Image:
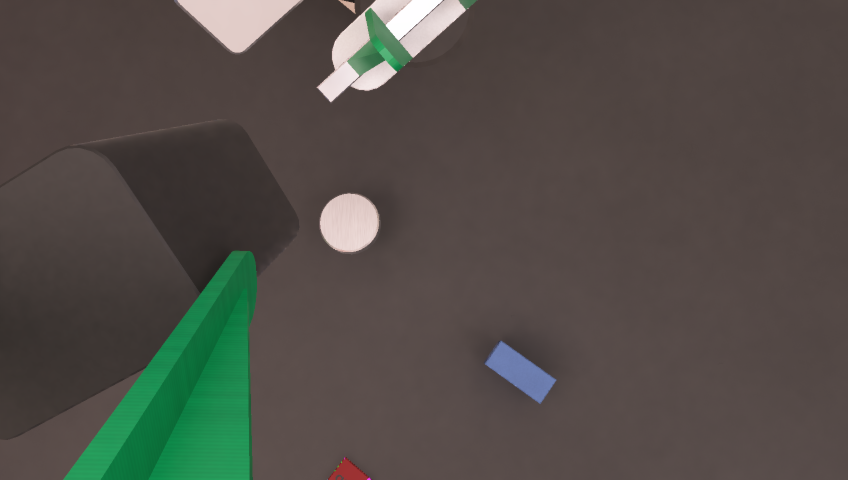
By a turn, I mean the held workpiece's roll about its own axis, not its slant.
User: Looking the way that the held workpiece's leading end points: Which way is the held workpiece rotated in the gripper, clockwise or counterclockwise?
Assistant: counterclockwise
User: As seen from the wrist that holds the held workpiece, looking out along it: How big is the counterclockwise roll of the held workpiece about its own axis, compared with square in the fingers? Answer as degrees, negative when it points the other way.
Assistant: 31
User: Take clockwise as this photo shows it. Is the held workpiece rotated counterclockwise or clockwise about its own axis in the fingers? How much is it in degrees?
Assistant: counterclockwise, 31°
